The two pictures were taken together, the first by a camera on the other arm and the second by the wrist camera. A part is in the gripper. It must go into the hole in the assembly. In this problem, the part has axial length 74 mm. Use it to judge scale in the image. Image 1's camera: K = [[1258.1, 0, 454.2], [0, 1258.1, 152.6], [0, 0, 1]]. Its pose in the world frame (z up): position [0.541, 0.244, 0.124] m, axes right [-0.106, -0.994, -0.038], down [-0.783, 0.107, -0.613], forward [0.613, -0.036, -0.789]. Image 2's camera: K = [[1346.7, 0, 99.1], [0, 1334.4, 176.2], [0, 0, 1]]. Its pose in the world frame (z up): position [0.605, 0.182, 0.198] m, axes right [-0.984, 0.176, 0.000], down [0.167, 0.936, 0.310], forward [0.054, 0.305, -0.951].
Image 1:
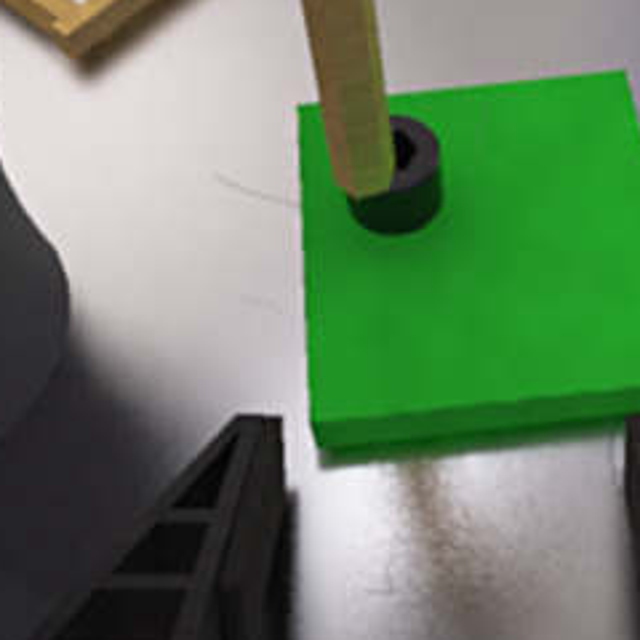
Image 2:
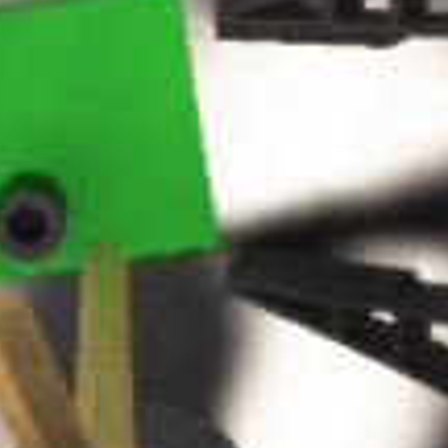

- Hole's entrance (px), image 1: (389, 151)
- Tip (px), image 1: (365, 175)
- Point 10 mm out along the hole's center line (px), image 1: (382, 92)
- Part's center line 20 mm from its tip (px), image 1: (343, 35)
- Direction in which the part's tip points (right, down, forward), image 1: [0.04, 0.62, 0.79]
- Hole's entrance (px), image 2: (27, 225)
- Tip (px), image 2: (105, 254)
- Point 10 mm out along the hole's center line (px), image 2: (23, 250)
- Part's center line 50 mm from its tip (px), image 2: (103, 432)
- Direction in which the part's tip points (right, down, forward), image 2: [0.01, -0.31, 0.95]
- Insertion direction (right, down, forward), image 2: [0.00, -0.31, 0.95]
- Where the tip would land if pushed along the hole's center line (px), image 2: (104, 228)
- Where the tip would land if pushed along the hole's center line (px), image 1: (374, 235)
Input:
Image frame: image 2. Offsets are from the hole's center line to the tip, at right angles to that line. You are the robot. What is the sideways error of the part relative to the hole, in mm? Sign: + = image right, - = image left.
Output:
+11 mm
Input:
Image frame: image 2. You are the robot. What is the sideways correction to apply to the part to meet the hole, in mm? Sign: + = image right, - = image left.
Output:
-11 mm
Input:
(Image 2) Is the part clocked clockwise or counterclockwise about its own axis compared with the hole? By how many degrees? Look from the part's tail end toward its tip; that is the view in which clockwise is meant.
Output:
Counterclockwise, 12 deg
